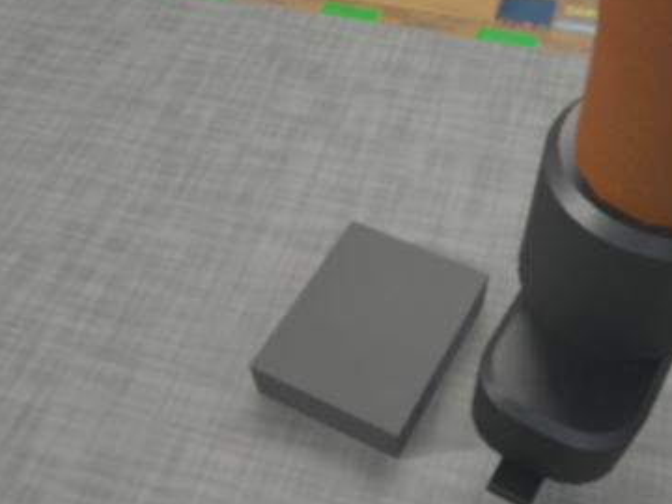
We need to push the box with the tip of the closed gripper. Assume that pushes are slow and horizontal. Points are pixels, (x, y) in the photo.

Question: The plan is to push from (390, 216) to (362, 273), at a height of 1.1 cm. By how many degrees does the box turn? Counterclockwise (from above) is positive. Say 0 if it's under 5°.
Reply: 9

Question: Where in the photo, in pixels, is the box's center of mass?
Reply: (373, 333)
